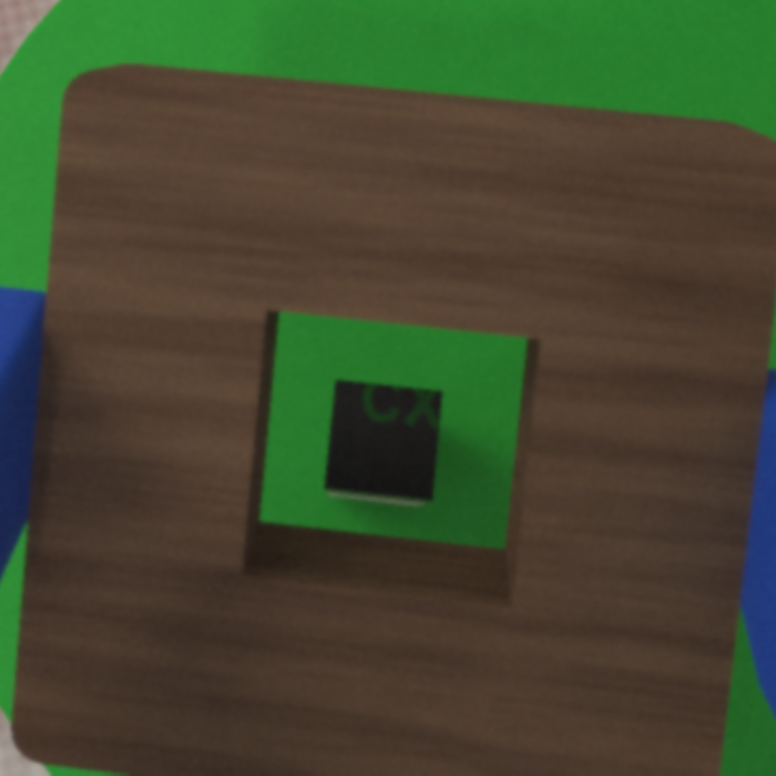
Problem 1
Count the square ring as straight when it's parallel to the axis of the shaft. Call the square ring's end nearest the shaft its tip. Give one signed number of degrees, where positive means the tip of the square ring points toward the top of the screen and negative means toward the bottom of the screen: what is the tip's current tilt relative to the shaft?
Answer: 17

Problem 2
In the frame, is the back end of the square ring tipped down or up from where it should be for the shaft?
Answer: down

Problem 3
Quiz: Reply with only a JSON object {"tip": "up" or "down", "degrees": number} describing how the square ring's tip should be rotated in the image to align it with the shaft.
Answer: {"tip": "down", "degrees": 17}

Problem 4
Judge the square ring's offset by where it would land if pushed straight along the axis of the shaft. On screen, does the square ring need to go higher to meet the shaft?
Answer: No

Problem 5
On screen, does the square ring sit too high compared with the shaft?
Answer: Yes

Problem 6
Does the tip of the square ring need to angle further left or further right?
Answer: Further left

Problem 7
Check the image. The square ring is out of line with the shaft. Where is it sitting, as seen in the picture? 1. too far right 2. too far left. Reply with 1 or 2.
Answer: 1
